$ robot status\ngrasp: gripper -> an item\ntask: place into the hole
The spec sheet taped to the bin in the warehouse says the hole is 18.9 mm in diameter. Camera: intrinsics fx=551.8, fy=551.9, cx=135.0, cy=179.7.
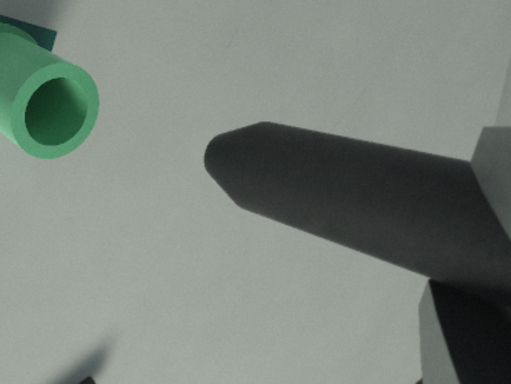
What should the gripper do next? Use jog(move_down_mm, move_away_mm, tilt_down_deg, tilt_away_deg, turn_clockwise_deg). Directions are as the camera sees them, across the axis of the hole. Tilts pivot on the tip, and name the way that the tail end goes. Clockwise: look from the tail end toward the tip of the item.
jog(10.8, -9.3, 9, 7, 0)
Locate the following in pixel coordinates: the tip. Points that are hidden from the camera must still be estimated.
(220, 155)
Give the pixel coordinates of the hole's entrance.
(57, 112)
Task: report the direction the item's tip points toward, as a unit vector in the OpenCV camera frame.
[-0.60, -0.24, 0.77]
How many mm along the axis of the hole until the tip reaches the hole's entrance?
46 mm
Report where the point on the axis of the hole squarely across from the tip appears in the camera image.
(170, 185)
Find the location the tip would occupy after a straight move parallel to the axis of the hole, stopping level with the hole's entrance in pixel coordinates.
(101, 91)
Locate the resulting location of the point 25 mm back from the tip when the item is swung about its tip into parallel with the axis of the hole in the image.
(315, 206)
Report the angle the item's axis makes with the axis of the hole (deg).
11
